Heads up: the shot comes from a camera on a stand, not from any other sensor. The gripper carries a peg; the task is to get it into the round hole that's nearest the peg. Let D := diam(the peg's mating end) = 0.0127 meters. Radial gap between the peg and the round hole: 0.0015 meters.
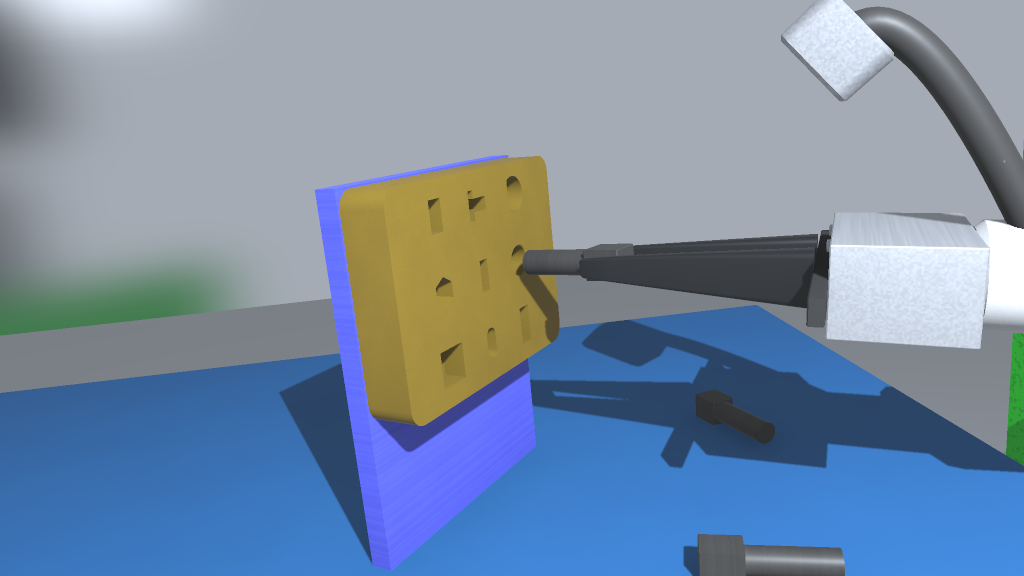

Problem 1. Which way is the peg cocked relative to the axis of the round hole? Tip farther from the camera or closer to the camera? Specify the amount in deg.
9° farther
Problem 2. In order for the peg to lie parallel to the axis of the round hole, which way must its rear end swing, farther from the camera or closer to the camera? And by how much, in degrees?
9° farther
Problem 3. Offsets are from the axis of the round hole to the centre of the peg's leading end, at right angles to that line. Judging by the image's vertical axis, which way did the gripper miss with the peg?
Down
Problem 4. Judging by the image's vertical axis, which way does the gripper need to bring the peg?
Up
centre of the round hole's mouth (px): (519, 260)
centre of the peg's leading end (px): (530, 262)
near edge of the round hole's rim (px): (511, 260)
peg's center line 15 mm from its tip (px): (553, 262)
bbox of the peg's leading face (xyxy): [522, 250, 537, 274]
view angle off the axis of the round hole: 60°
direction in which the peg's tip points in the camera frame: [-0.76, -0.02, 0.65]
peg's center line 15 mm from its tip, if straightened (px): (556, 262)
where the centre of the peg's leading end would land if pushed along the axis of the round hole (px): (517, 262)
